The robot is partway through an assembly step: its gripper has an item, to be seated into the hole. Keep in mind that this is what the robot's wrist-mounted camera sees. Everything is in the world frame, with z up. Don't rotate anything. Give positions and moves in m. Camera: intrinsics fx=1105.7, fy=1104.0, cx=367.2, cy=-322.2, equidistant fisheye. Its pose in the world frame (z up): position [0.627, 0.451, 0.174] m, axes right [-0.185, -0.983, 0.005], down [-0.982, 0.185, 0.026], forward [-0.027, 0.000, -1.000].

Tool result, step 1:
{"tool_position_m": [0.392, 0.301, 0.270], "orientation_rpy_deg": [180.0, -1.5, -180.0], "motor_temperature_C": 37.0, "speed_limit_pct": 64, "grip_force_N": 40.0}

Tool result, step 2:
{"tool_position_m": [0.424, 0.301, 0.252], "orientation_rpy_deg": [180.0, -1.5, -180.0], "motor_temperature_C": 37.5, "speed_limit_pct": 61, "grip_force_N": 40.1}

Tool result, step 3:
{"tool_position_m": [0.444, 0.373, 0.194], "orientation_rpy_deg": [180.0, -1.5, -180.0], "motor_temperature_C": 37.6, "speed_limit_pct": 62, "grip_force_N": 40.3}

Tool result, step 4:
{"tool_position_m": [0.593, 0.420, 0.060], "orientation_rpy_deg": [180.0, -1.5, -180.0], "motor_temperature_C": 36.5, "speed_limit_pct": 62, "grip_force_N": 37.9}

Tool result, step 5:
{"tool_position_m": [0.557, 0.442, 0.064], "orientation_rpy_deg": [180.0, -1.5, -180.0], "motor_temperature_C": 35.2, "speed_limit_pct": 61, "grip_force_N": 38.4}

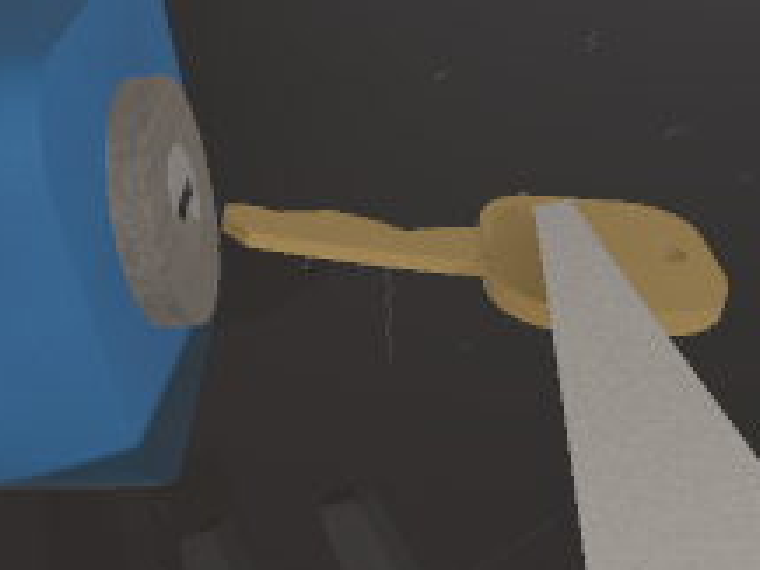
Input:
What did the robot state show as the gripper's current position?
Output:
[0.557, 0.442, 0.064]
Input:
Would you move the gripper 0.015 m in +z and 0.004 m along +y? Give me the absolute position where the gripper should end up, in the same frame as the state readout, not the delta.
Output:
[0.557, 0.446, 0.079]
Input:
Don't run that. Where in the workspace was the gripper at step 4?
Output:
[0.593, 0.420, 0.060]
